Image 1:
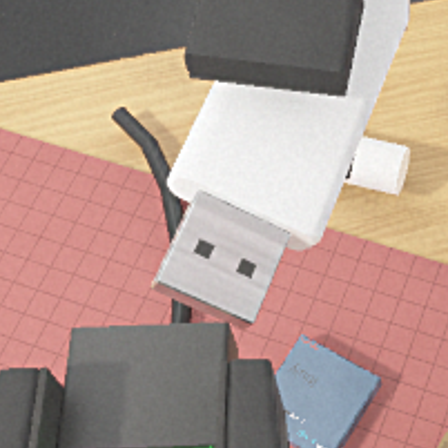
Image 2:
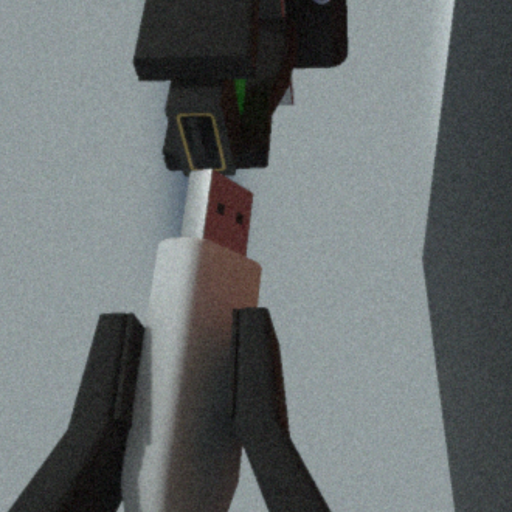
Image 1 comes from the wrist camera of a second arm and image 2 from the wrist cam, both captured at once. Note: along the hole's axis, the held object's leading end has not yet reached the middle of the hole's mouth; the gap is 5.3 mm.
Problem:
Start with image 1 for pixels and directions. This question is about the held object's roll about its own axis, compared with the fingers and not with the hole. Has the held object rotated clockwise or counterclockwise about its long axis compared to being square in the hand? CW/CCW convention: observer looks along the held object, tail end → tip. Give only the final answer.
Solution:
Counterclockwise
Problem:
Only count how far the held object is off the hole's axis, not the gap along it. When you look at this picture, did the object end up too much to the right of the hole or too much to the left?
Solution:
right
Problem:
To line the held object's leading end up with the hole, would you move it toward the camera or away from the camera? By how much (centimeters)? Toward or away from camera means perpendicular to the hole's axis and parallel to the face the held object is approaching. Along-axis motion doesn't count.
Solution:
Toward, 0.25 cm
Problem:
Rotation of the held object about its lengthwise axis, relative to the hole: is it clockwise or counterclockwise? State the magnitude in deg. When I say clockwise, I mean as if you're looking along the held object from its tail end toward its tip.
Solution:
Counterclockwise, 24°
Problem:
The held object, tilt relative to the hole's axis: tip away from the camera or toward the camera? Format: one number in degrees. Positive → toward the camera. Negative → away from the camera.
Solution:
-10
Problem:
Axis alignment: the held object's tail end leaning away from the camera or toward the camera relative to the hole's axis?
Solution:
Toward
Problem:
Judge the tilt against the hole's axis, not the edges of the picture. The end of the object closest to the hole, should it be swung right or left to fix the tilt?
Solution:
It should be swung right.
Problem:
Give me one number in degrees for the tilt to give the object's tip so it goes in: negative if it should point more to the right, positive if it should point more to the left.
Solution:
-19°
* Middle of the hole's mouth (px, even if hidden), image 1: [157, 340]
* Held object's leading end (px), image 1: [201, 307]
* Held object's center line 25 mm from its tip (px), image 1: [282, 124]
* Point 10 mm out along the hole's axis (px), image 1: [164, 257]
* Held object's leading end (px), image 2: [223, 181]
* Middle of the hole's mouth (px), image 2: [202, 143]
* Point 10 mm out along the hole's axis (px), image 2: [194, 189]
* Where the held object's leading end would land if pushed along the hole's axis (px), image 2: [225, 158]
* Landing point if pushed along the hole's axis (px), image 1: [198, 350]
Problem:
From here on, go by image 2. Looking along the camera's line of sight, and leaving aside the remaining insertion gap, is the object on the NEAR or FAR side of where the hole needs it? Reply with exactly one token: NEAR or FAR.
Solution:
FAR
